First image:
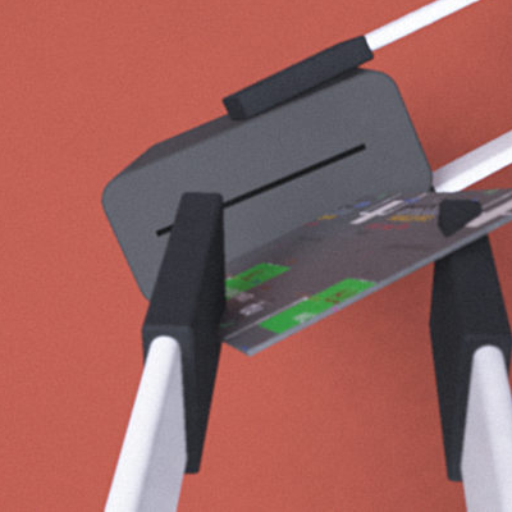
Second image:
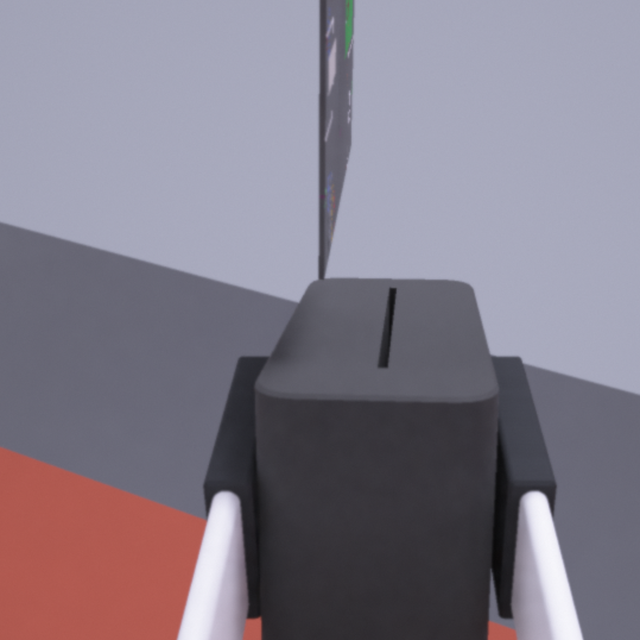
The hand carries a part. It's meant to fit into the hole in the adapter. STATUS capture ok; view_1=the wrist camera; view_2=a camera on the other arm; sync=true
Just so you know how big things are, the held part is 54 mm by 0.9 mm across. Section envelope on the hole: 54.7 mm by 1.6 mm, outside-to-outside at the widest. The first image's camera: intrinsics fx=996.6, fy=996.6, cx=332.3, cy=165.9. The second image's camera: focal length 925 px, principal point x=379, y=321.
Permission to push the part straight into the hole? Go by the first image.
Not yet. Tilt the part's tail end 15° left and 9° toward the bottom of the picture, pivoting on its tip. Shift the part 10.1 mm toward the top of the picture. Then slide it straight in.
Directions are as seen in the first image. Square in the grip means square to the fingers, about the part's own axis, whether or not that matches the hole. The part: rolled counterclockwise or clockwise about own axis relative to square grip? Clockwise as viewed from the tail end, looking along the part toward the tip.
Counterclockwise
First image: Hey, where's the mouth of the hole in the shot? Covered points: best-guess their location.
x=261, y=190
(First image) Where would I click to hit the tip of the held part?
x=262, y=247
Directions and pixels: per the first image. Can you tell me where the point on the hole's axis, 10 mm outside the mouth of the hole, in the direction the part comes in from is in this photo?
x=261, y=196
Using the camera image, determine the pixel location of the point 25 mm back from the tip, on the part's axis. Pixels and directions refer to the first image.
x=294, y=251
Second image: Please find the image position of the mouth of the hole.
x=388, y=321
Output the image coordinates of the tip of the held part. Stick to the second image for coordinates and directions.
x=337, y=204
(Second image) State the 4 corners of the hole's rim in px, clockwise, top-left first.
x=389, y=288, x=396, y=288, x=388, y=366, x=377, y=366
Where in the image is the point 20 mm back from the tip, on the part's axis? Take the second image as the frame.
x=338, y=91
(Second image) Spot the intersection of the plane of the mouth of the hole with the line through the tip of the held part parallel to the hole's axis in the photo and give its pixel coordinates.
x=337, y=315
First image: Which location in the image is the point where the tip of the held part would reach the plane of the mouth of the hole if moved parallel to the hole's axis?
x=262, y=231
